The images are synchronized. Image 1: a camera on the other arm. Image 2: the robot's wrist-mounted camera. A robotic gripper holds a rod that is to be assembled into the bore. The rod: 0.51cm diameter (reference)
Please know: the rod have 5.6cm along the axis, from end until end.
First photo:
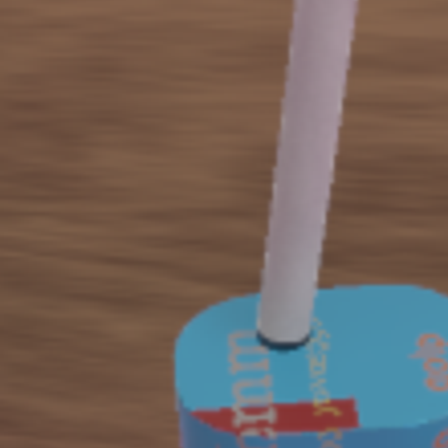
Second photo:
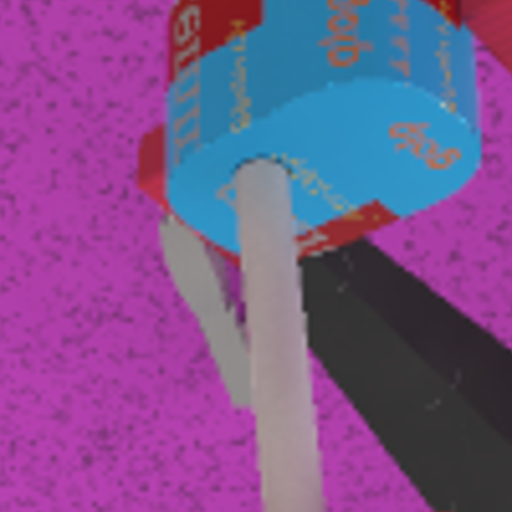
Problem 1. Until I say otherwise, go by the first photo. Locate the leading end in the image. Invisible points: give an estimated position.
[283, 328]

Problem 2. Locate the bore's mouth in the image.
[284, 333]

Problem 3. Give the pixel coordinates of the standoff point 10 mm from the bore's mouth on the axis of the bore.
[280, 248]

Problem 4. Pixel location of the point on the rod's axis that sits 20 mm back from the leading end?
[308, 136]

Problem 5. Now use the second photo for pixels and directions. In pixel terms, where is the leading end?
[261, 179]

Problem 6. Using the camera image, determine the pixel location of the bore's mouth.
[262, 174]

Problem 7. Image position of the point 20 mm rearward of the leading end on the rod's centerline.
[277, 343]

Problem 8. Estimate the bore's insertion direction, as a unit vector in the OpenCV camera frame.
[0.00, -0.92, 0.38]

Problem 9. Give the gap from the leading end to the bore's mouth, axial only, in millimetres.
0.6

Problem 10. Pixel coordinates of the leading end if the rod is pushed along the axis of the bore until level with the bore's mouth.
[260, 174]

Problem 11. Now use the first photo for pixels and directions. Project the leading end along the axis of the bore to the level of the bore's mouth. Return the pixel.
[283, 333]

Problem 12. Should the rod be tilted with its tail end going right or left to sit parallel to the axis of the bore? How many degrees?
9° left

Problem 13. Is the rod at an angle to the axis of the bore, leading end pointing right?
No

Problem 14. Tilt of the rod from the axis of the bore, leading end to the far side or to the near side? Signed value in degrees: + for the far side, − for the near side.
-6

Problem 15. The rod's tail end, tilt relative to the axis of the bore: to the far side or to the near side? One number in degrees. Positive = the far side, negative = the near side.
6
